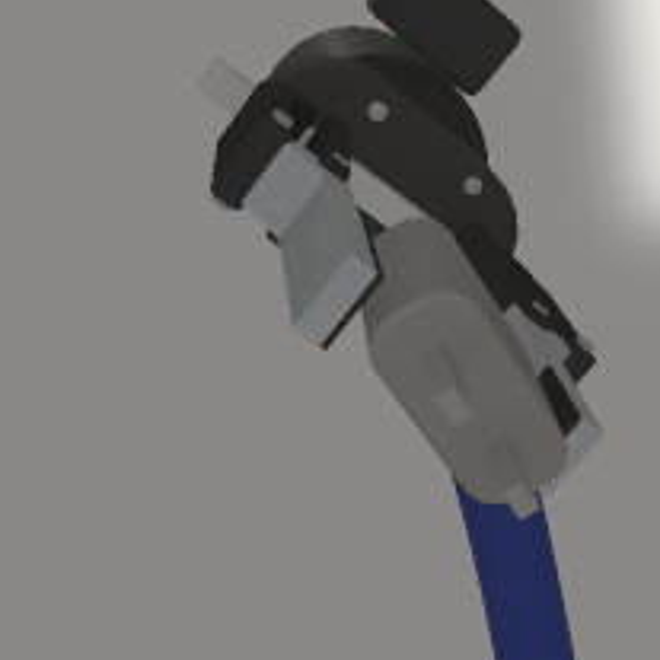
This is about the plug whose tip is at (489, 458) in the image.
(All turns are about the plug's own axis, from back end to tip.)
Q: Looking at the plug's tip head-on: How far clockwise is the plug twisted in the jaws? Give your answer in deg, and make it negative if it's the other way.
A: 20
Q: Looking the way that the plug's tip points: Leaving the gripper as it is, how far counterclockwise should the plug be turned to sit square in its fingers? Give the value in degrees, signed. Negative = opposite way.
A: -20
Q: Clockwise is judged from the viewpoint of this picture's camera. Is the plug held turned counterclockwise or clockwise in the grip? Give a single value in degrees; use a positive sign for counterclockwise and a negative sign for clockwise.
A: -20
